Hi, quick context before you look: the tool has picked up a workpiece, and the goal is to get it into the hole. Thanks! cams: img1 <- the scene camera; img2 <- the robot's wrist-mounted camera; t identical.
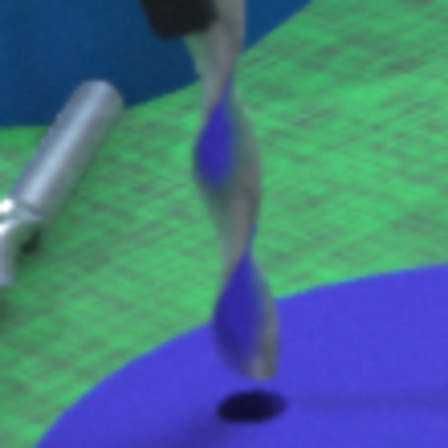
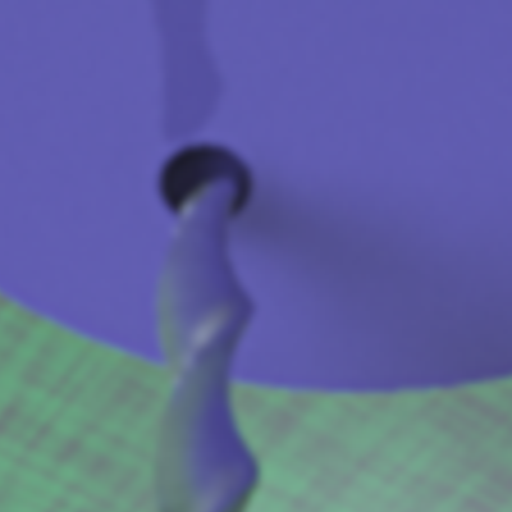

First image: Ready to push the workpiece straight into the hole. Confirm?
Yes. It's lined up and straight, so slide it straight in.
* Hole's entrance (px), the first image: (251, 406)
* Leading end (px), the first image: (249, 369)
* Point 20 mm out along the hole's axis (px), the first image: (227, 183)
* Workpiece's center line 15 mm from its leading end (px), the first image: (230, 201)
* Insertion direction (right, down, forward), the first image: [0.11, 0.95, 0.30]
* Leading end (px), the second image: (204, 213)
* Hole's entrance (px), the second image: (205, 184)
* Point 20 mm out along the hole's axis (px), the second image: (204, 384)
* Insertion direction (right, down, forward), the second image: [0.00, -0.71, 0.70]
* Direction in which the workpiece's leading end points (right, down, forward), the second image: [-0.01, -0.71, 0.70]
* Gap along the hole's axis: 3.4 mm
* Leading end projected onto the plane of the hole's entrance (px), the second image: (204, 182)
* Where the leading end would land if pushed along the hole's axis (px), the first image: (253, 406)
